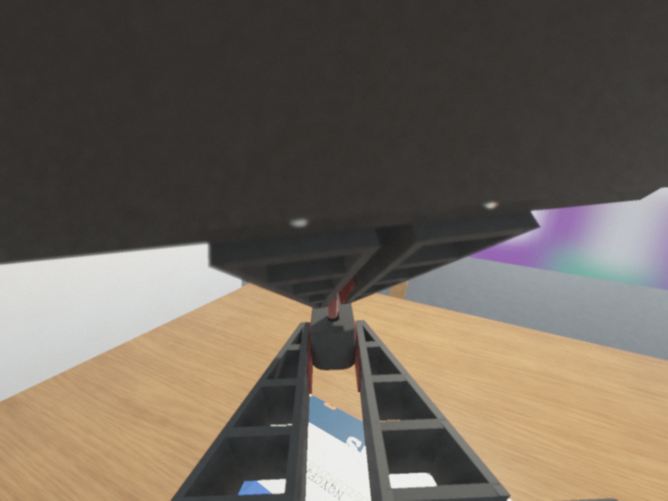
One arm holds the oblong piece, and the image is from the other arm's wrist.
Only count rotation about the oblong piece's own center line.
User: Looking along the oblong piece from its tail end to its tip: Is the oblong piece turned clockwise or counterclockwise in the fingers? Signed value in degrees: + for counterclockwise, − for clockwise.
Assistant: -20
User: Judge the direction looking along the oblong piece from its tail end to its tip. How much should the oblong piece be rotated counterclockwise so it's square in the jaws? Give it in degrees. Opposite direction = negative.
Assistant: 20
